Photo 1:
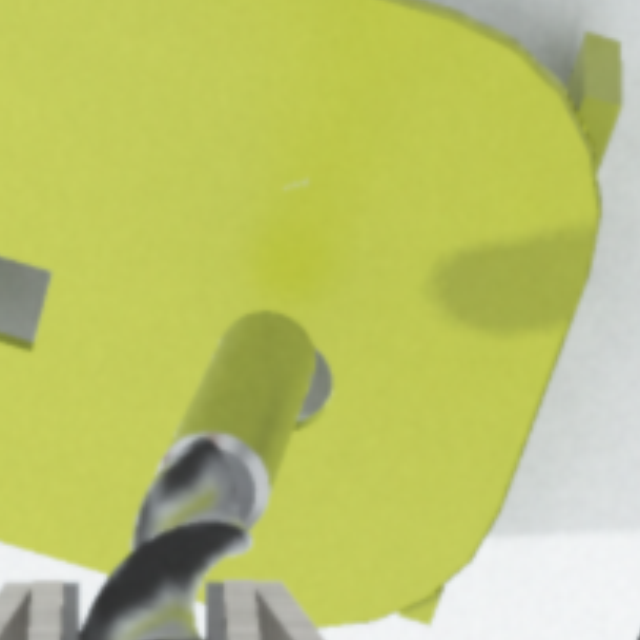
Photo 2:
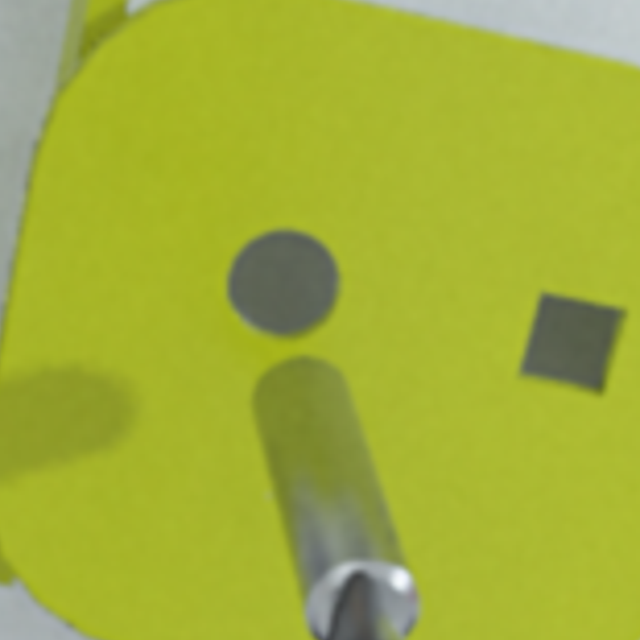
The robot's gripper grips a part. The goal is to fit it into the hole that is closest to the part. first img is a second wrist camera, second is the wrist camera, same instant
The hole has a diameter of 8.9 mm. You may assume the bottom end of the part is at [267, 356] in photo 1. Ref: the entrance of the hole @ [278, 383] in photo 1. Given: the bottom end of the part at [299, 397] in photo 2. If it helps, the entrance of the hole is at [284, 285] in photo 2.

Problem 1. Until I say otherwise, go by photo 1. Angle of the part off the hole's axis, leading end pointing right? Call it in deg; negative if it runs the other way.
3

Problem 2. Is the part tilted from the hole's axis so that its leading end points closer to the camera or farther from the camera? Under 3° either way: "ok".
Farther

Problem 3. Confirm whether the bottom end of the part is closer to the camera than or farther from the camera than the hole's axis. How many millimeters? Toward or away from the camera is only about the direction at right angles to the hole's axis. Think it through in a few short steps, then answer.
Photo 1: leading end at [267, 356], hole at [278, 383]
Photo 2: leading end at [299, 397], hole at [284, 285]
Let g be the gap along the axis, d the offset away from photo 1's camera, and s the offset to the right in photo 1
s ≈ -1.3 mm
In photo 1 it looks -1.8 mm out along the axis: 0.43 g + 0.9 d + 0.01 s = -1.8
In photo 2 it looks 8.2 mm out along the axis: 0.31 g - 0.83 d - 0.47 s = 8.2
Solving: g = 8.4 mm, d = -6.0 mm
Final answer: Closer, 6.0 mm
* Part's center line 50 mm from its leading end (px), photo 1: [168, 590]
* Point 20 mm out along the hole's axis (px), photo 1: [250, 496]
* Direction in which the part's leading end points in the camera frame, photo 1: [0.17, -0.37, 0.91]
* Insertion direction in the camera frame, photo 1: [0.15, -0.49, 0.86]
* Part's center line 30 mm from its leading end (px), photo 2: [360, 603]
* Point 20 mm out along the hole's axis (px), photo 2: [315, 369]
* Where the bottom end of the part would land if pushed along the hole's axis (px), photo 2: [287, 361]
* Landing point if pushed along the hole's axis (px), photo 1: [278, 313]
